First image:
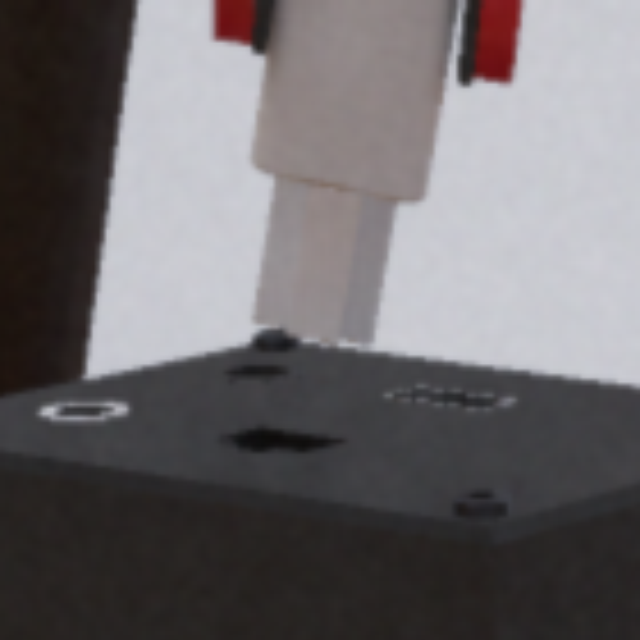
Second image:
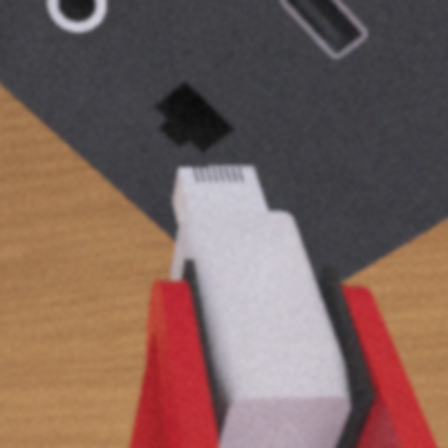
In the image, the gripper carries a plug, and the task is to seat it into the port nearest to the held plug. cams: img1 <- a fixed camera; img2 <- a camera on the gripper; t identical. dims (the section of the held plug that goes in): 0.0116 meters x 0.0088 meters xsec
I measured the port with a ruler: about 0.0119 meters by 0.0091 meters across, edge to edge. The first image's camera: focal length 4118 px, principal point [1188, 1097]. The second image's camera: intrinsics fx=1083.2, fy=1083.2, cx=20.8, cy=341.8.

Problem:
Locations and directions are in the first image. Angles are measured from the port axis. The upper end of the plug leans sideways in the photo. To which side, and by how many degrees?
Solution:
Right, 12.6°
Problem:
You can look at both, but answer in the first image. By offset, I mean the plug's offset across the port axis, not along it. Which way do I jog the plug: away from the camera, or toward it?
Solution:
away
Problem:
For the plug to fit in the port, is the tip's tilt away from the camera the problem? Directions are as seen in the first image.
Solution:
Yes
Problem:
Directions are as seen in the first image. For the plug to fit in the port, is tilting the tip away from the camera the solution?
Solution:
No
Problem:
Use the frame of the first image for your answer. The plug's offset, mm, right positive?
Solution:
3.8 mm
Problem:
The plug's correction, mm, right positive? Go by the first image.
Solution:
-3.8 mm
